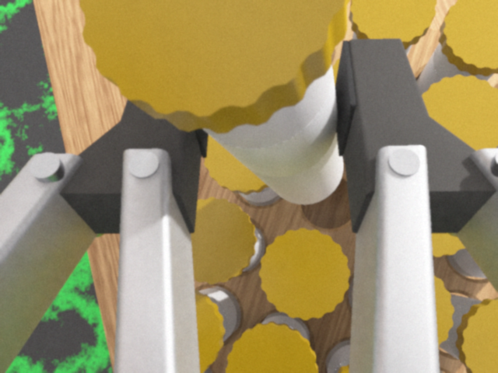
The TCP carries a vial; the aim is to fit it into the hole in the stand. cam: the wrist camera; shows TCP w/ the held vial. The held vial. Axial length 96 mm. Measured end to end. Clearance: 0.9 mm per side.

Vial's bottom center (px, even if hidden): [304, 167]
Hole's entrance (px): [328, 200]
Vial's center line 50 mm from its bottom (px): [278, 118]
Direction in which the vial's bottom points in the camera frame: [0.23, 0.16, 0.96]
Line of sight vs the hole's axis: 8°
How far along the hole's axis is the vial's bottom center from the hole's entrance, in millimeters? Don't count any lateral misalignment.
Hard to tell when looking along the axis: roughly 59 to 81 mm. A look from the side would settle it.
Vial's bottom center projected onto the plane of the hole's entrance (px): [306, 197]
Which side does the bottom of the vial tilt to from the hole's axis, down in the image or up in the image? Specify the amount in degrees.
0°
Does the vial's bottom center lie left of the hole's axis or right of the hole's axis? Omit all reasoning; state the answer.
Left
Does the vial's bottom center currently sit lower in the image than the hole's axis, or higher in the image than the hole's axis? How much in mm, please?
Higher, 2 mm
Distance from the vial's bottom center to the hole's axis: 10 mm
